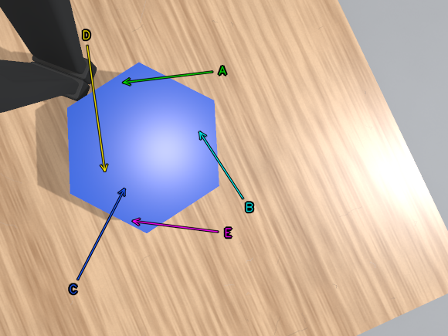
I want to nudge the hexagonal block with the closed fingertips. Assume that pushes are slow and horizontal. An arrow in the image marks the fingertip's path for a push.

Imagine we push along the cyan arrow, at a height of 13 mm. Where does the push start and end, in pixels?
From [242, 198] to [199, 132]

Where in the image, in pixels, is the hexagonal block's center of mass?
[144, 147]

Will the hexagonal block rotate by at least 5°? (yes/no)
yes
